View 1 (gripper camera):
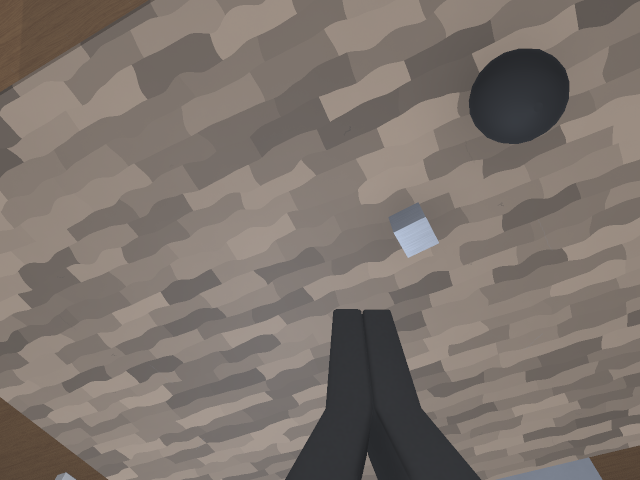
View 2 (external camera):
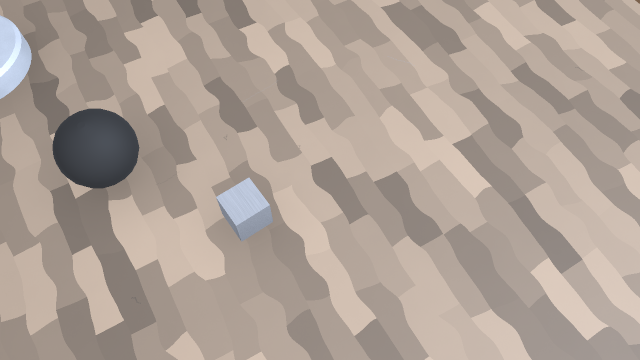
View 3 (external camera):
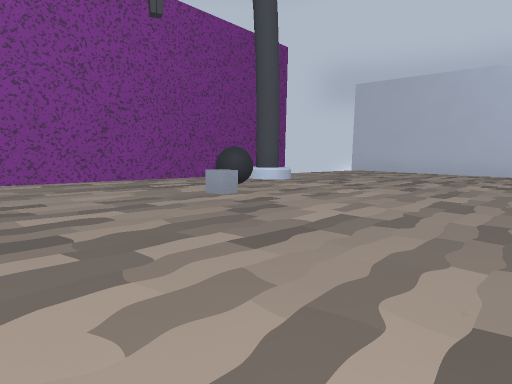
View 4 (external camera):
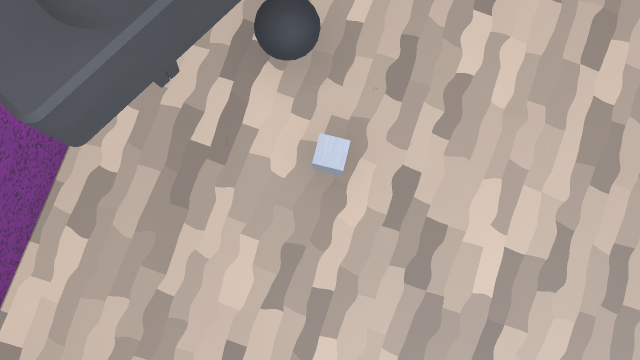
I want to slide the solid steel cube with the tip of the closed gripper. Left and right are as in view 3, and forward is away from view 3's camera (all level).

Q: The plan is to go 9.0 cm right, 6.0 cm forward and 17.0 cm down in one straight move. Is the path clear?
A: No.
